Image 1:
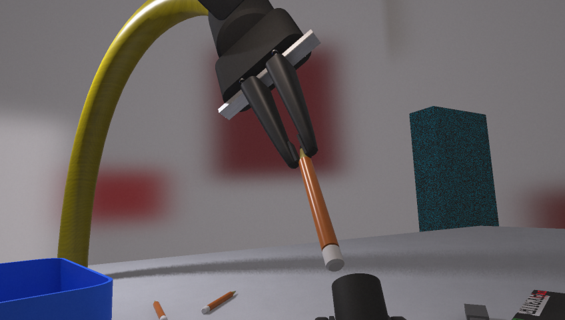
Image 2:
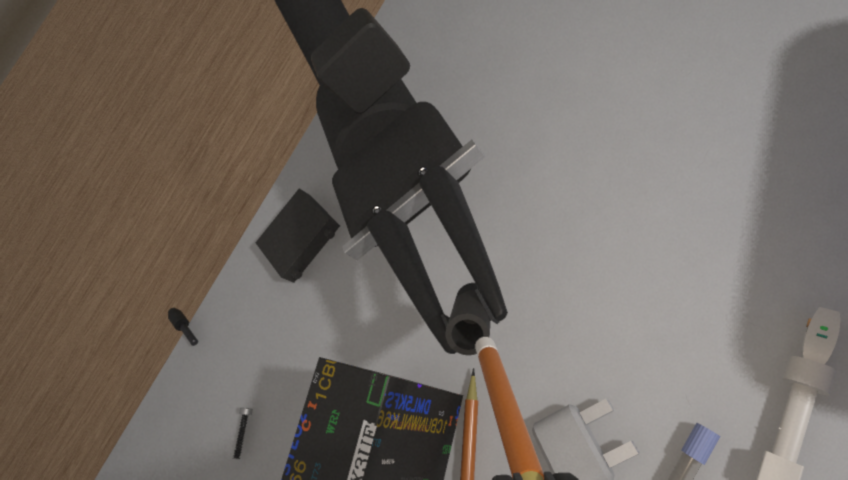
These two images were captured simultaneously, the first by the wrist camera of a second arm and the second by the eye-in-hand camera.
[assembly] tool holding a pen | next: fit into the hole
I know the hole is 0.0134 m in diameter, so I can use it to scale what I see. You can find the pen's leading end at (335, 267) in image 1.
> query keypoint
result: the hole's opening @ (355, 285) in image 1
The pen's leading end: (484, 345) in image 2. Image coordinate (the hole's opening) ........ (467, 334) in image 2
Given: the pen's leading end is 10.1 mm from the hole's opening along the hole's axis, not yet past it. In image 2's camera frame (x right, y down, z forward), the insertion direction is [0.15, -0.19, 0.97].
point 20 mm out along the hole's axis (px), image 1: (348, 239)
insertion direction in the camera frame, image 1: [0.01, 0.69, -0.72]
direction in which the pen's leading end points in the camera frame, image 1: [0.11, 0.56, -0.82]
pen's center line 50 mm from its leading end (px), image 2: (509, 419)
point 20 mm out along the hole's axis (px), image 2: (463, 354)
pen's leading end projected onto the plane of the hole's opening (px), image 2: (485, 335)
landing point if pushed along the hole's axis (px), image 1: (338, 290)
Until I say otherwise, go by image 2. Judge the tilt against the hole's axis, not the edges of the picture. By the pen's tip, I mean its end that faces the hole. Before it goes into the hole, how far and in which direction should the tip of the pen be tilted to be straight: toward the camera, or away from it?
2° away from the camera
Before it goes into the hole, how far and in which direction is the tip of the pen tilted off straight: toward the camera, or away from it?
2° toward the camera
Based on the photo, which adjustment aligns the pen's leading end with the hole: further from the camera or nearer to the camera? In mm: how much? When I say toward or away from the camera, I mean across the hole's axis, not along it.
further, 0.9 mm
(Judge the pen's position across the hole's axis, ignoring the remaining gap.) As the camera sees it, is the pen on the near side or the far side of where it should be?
the near side
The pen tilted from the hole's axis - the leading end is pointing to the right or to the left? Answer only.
left
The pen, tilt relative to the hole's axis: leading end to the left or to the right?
left
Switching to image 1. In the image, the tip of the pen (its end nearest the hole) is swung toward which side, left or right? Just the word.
right
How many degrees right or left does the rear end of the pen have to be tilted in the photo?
8° right.
